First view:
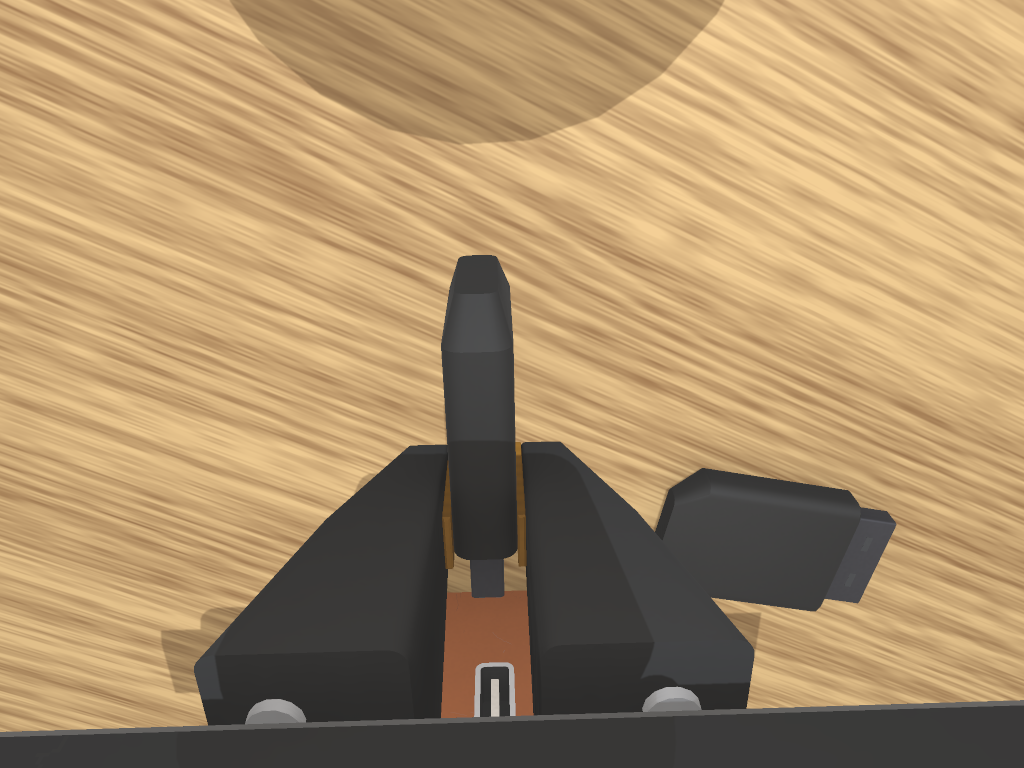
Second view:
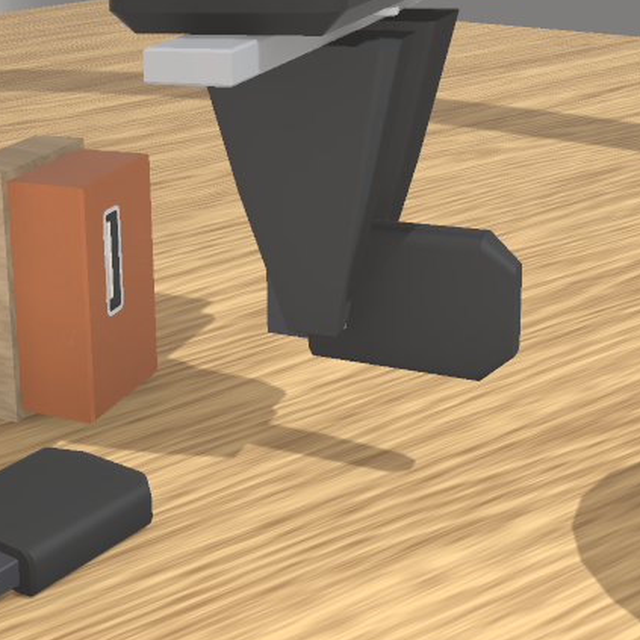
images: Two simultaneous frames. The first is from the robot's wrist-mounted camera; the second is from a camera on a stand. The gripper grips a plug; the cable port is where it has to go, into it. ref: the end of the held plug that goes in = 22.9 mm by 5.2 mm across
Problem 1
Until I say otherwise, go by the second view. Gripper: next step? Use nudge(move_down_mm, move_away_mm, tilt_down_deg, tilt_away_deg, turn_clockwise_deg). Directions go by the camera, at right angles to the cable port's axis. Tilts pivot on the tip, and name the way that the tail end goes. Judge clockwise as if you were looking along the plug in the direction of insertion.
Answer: nudge(0.2, 0.1, 0, 0, 0)
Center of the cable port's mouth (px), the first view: [494, 712]
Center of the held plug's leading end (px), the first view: [488, 553]
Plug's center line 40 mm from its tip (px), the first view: [479, 336]
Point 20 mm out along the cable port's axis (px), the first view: [491, 633]
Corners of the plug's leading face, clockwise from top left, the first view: [474, 515], [502, 514], [504, 598], [471, 599]
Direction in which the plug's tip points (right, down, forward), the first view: [0.02, 0.90, 0.44]
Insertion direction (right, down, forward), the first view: [0.02, 0.90, 0.43]
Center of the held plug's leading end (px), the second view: [270, 279]
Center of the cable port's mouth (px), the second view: [113, 260]
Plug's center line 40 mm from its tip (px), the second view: [464, 303]
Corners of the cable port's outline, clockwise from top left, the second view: [105, 215], [117, 209], [121, 304], [109, 312]
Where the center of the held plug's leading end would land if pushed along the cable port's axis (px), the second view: [113, 259]
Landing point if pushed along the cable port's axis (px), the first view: [495, 713]
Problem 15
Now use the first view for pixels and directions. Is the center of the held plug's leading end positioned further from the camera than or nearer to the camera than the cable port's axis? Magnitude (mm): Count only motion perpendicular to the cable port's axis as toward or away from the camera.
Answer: Nearer, 0.2 mm
